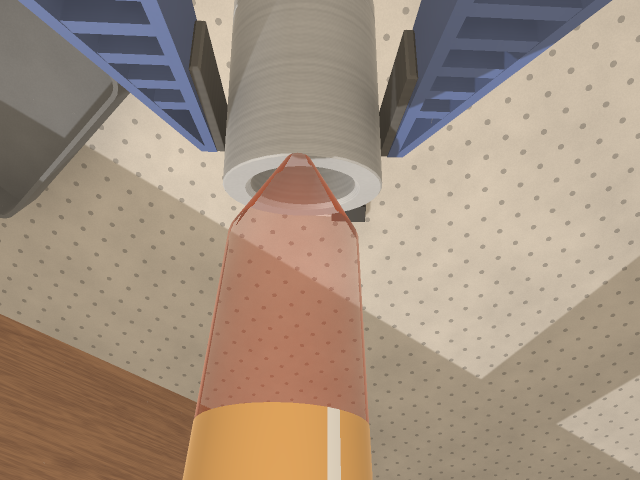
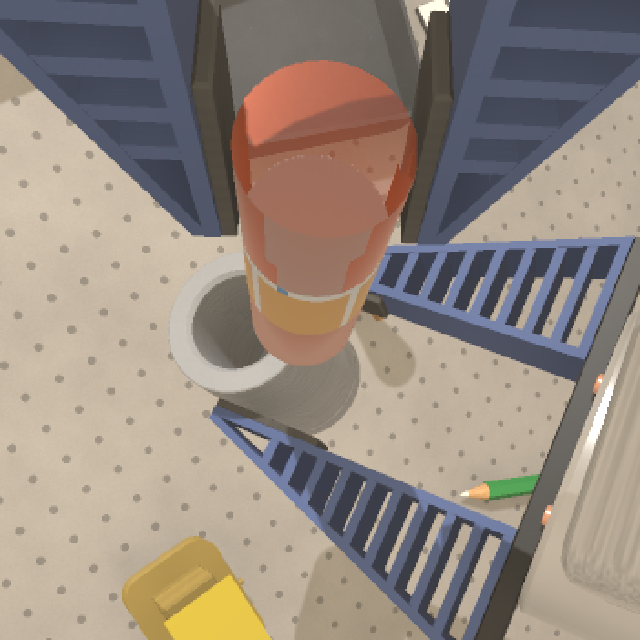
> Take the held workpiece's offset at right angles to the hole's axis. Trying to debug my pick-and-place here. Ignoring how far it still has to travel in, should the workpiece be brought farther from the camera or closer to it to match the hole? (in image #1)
Farther
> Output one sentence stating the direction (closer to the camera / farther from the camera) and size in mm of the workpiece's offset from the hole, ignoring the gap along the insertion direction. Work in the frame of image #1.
The workpiece is 20 mm closer to the camera.
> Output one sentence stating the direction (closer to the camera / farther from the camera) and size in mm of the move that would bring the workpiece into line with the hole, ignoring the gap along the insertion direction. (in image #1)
Move it 20 mm farther from the camera.
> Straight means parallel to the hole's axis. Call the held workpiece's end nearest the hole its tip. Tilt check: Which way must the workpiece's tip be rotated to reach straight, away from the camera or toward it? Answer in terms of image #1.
The tip must be rotated 22° toward the camera.
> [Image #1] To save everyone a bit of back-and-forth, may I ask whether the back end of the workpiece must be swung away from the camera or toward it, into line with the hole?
Away
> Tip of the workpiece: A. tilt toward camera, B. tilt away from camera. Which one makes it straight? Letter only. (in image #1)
A
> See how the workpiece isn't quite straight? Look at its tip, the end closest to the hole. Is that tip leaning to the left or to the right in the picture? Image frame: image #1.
Right
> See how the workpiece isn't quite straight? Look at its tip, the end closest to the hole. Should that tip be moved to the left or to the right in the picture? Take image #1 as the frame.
Left
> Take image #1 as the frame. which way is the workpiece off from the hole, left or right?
left
